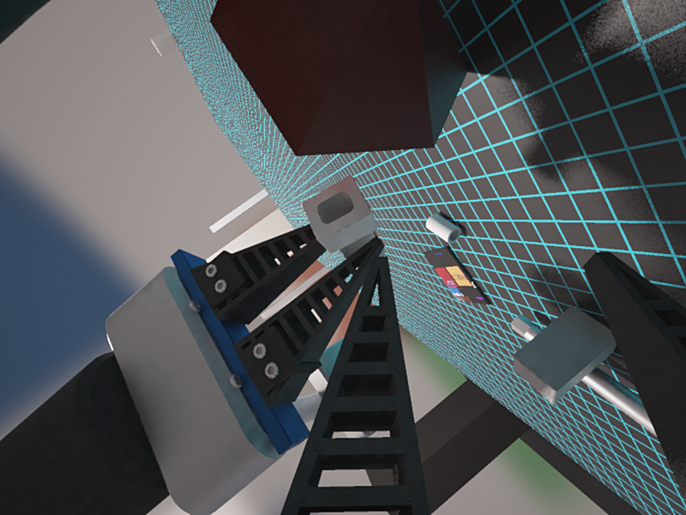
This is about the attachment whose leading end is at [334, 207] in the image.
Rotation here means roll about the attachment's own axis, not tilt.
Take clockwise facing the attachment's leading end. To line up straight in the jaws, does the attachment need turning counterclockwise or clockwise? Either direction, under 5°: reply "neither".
Counterclockwise
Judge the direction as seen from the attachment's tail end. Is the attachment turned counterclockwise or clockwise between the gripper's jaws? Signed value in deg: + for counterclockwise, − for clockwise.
13
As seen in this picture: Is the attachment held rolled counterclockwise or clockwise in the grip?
Clockwise
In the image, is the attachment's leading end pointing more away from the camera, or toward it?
Toward
